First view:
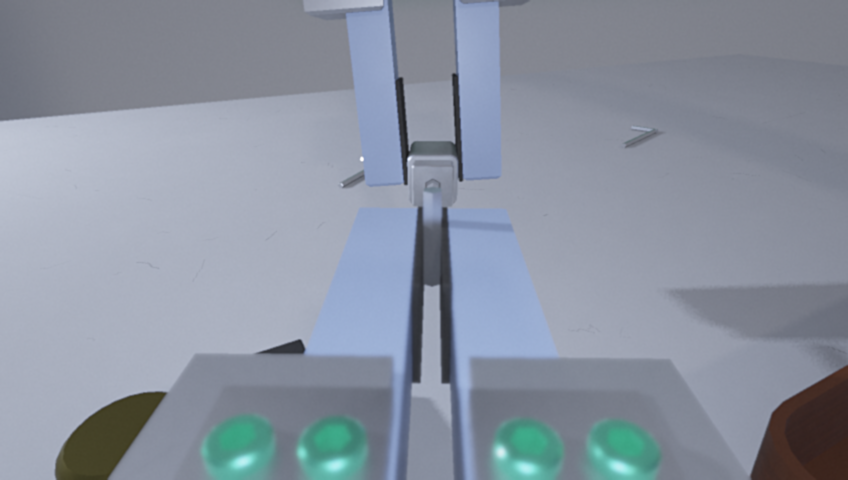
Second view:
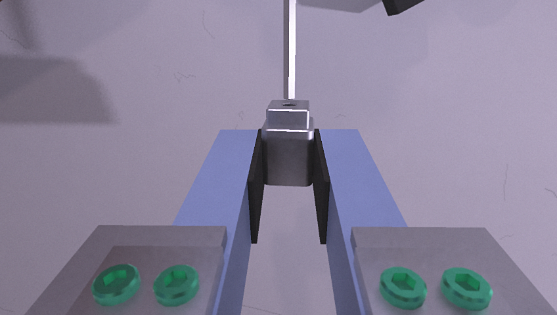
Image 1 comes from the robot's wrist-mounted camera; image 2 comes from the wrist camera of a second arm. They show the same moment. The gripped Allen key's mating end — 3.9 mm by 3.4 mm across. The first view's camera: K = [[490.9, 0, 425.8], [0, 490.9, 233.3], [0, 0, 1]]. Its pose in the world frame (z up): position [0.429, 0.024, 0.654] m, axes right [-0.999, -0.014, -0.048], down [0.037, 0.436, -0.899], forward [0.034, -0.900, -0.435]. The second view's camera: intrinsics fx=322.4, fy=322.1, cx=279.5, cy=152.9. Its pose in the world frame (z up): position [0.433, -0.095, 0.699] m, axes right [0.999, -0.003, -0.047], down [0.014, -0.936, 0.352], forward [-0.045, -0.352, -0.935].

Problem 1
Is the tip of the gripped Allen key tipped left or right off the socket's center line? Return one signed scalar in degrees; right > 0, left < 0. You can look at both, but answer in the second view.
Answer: 0
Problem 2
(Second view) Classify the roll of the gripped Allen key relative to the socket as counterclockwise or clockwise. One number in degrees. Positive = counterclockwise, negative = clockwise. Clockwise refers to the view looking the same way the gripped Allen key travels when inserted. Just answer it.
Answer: 0
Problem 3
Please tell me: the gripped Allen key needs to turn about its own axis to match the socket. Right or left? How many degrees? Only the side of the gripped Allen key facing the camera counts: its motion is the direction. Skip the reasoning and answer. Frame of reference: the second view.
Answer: 0°
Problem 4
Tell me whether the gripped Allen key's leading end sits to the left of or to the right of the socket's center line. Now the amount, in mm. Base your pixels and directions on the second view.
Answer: 0 mm
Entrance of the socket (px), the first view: (432, 186)
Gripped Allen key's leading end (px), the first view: (432, 188)
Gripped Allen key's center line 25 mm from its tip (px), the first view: (432, 221)
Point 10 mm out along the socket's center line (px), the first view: (432, 198)
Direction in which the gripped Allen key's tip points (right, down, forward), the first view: [0.01, -0.42, 0.91]
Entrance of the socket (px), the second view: (289, 104)
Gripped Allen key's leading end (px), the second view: (289, 98)
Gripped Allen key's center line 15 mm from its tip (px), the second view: (289, 46)
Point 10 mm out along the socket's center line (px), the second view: (289, 70)
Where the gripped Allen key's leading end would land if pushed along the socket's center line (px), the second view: (289, 104)
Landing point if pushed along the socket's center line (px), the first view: (432, 186)
